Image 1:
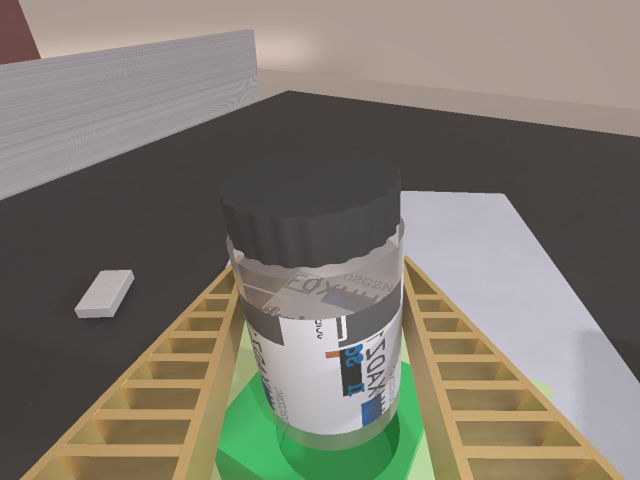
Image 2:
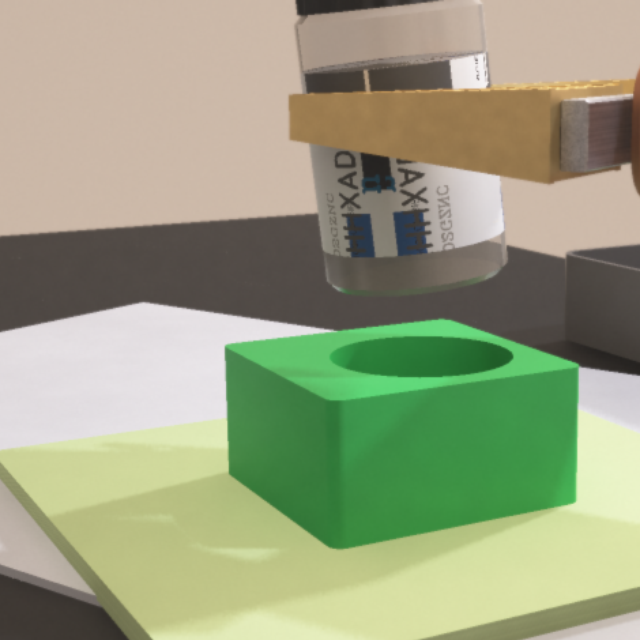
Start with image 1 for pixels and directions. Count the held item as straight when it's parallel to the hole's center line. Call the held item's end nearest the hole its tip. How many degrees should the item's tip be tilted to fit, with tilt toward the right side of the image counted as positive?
-5.3°

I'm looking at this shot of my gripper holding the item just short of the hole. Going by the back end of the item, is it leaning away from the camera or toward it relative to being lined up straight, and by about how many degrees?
Away from the camera, 3.7°

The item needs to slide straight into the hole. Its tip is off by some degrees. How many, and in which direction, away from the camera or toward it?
3.7 degrees, toward the camera.

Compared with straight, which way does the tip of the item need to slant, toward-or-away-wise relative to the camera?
Away from the camera

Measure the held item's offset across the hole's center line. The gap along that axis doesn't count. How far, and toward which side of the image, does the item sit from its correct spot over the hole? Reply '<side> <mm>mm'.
left 2mm

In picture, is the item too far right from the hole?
No
